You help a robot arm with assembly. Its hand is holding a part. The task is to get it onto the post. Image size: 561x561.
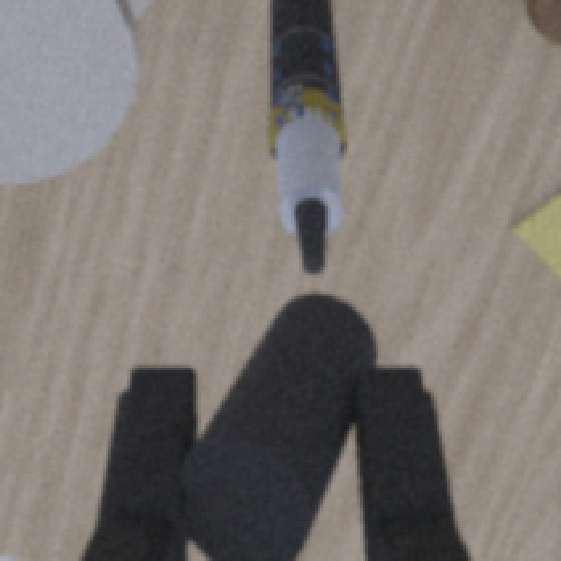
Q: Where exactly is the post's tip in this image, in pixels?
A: (313, 265)
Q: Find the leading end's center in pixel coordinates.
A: (323, 346)
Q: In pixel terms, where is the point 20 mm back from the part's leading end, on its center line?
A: (275, 441)
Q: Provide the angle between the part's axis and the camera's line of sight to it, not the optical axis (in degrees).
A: 30
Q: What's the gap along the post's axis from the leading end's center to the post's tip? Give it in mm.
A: 11.9 mm
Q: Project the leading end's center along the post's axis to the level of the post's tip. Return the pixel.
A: (319, 277)
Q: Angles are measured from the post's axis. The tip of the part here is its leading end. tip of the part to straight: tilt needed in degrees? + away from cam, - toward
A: -16°
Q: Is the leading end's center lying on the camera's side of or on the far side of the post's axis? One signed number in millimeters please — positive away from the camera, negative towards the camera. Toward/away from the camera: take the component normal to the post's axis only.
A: +1.8
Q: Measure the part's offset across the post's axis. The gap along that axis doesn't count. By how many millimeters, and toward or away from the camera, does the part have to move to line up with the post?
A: 1.8 mm toward the camera.
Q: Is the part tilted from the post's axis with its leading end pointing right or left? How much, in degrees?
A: 16 degrees right
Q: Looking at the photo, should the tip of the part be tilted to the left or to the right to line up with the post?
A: To the left.
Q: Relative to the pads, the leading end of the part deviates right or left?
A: Right
